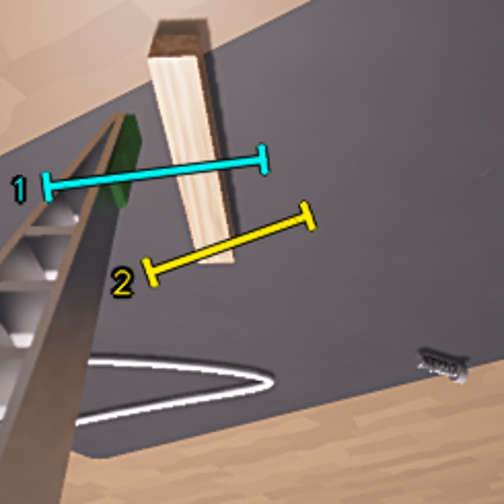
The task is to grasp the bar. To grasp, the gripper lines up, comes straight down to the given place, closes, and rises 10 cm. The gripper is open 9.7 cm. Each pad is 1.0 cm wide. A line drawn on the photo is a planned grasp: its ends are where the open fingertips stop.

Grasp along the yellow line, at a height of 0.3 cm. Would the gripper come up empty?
Yes.
